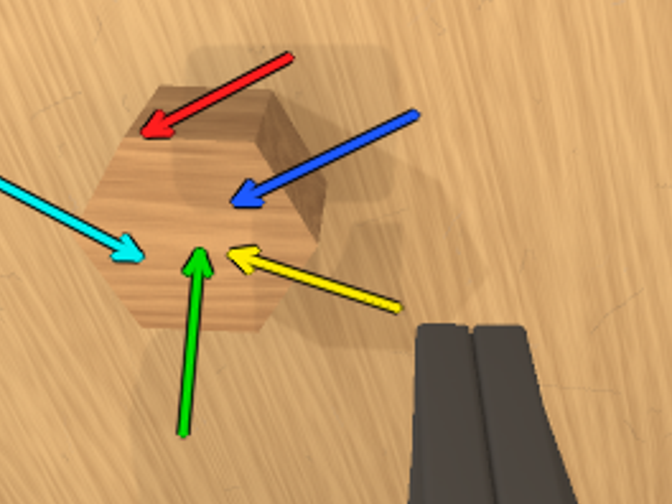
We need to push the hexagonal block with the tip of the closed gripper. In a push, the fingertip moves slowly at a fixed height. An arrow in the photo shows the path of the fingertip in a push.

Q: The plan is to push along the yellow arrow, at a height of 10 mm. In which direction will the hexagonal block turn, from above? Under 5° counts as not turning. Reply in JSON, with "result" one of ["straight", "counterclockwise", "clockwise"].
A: {"result": "clockwise"}
